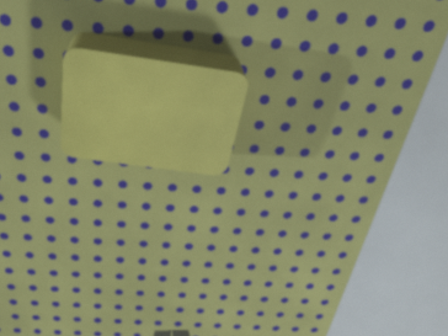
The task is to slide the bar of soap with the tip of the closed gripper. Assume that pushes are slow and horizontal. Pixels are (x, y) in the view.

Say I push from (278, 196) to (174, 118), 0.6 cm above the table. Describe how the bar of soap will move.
It slides along with almost no turn.
